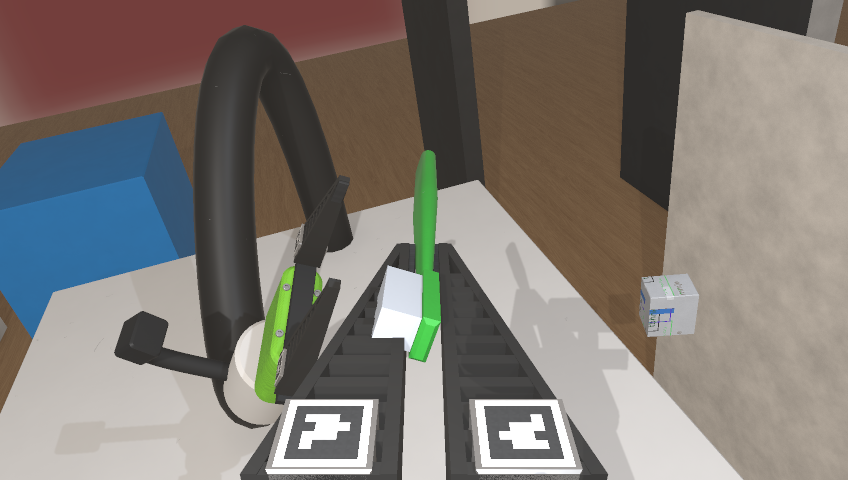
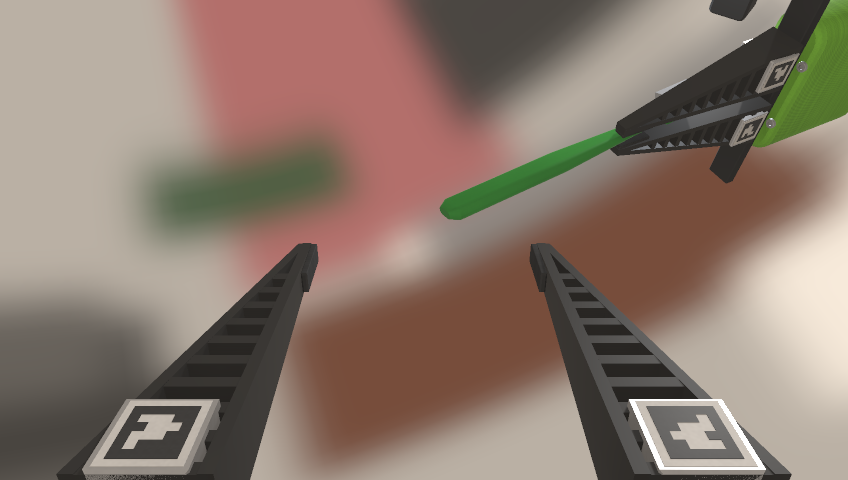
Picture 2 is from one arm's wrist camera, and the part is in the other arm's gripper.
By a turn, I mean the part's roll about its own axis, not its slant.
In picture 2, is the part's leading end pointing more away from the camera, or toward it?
Toward
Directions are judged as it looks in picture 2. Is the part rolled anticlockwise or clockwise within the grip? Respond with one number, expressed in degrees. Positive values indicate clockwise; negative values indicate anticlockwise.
-18
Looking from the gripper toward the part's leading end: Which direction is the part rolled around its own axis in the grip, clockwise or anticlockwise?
Clockwise
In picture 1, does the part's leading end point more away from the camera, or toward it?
Away
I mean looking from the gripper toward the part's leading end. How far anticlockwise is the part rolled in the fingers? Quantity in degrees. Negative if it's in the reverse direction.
-18
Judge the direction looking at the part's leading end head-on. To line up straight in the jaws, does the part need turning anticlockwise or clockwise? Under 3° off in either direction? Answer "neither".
Clockwise
